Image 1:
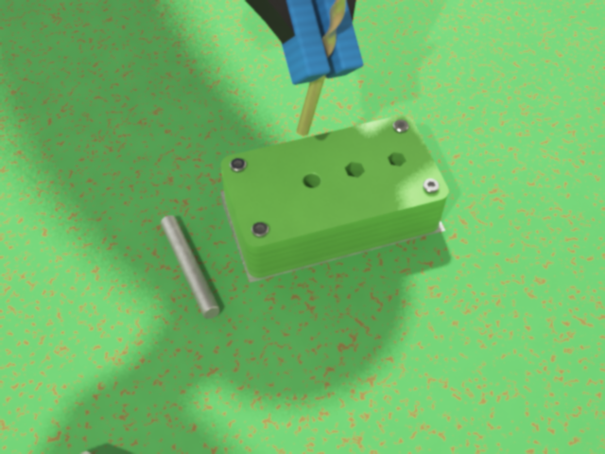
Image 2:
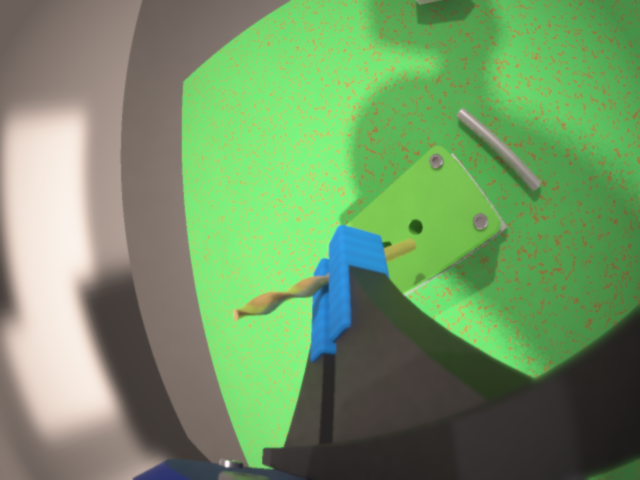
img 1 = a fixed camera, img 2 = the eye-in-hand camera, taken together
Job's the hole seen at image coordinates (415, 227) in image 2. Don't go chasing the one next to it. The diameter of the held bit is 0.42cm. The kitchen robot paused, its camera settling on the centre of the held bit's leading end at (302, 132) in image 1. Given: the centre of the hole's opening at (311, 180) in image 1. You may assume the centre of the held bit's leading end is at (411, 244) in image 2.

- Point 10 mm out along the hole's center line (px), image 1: (312, 161)
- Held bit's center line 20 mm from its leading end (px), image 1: (316, 83)
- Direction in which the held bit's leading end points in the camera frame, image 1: [-0.22, 0.66, 0.72]
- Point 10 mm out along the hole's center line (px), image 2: (404, 226)
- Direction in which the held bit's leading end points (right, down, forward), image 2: [0.77, -0.21, 0.60]
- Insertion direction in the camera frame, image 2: [0.68, -0.02, 0.73]
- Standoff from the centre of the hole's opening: 16.0 mm
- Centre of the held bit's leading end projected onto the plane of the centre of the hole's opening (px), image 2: (428, 243)
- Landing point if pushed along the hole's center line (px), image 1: (301, 163)

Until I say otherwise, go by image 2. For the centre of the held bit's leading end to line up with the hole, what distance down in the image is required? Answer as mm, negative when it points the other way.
-5.9

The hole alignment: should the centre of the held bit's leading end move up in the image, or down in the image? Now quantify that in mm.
5.9 mm up

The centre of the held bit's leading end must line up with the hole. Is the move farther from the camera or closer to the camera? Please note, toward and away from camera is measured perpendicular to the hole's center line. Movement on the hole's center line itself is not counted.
Farther

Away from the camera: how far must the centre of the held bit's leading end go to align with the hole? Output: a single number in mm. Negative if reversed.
+5.1

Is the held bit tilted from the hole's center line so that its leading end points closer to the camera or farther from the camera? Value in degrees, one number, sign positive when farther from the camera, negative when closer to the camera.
-9

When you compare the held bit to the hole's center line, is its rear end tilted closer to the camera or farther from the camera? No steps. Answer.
Farther

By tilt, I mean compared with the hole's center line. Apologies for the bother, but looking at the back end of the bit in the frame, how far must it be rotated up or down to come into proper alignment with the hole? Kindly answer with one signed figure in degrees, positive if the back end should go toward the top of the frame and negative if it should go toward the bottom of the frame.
+11°

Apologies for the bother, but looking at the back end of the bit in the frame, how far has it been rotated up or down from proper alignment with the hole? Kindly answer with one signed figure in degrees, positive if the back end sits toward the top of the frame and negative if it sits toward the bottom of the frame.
-11°
